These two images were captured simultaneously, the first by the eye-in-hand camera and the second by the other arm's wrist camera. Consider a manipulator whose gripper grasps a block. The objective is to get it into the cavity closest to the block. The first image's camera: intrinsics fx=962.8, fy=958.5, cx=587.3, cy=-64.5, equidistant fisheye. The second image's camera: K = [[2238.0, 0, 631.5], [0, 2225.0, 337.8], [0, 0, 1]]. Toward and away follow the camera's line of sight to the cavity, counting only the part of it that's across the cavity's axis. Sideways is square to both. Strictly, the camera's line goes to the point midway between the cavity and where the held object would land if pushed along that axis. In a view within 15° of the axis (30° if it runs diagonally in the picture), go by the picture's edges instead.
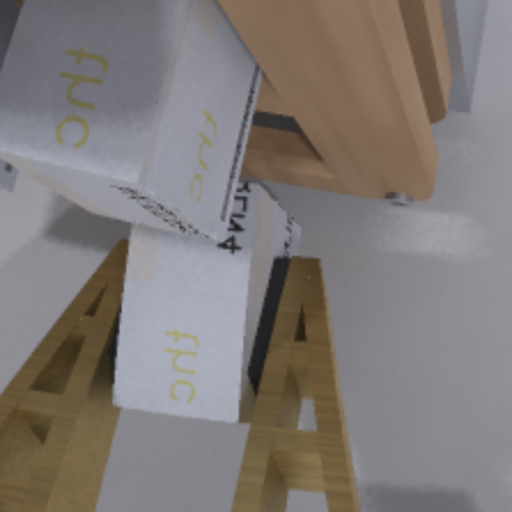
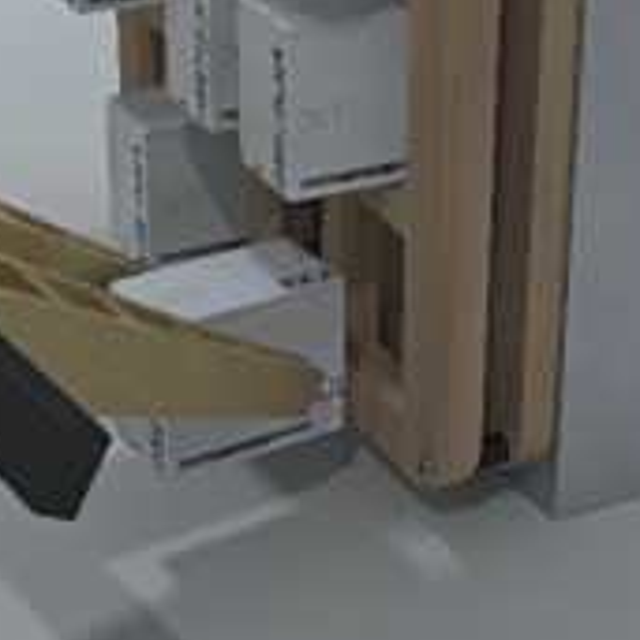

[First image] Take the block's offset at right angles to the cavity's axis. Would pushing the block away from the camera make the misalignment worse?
Yes
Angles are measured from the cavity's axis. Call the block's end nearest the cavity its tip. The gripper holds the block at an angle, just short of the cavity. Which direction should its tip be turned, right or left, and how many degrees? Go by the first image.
Right, 5 degrees
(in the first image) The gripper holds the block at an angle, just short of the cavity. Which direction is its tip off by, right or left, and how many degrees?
Left, 5 degrees
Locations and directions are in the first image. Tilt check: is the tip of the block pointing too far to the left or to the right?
left
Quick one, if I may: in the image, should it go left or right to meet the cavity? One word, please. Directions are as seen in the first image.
right
